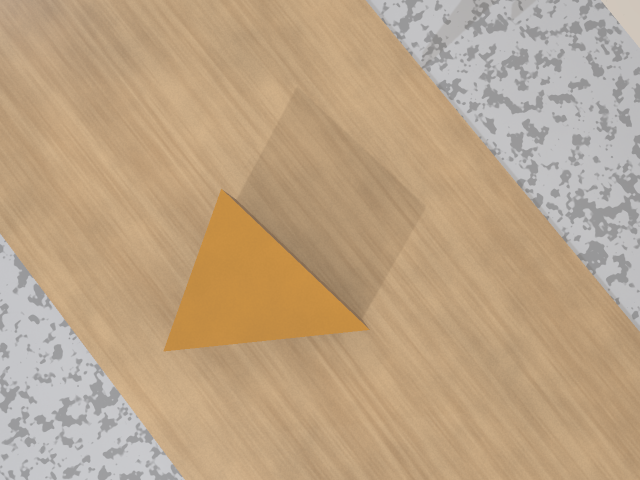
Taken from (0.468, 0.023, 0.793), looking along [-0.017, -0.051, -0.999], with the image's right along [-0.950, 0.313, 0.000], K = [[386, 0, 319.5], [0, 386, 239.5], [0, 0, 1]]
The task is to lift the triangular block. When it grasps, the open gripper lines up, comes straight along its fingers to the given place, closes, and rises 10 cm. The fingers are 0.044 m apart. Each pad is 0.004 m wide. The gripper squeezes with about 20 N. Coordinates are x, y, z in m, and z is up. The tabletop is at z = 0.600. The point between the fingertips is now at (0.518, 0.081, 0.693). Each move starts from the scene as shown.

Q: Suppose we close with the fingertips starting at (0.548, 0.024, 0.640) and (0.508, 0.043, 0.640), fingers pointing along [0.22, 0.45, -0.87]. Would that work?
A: No.

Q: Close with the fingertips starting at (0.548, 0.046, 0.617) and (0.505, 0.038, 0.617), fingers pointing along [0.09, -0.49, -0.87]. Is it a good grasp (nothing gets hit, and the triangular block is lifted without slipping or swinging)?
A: No
